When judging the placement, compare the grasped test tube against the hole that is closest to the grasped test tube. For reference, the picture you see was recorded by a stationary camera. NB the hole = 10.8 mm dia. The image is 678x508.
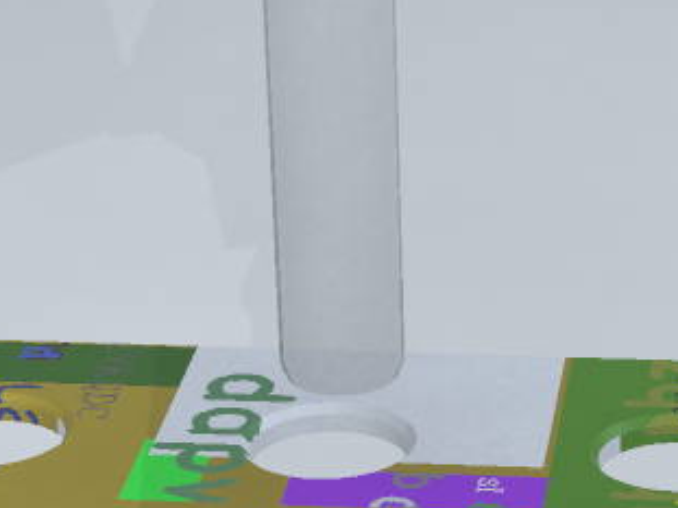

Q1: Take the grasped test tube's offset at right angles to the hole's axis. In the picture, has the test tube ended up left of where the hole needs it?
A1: No
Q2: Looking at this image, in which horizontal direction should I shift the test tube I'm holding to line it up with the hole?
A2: To the left.
